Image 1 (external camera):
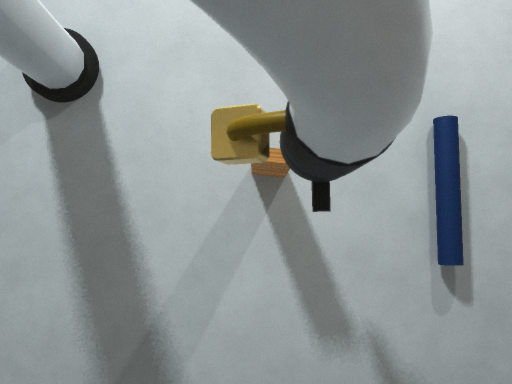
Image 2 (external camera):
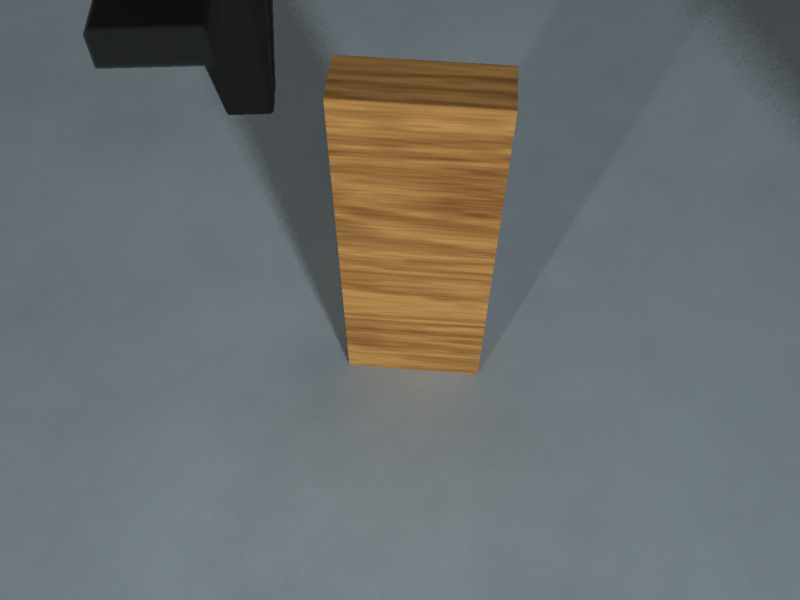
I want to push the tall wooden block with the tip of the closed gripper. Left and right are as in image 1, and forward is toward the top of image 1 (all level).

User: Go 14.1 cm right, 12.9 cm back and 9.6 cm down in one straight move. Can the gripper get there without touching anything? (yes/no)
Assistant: yes
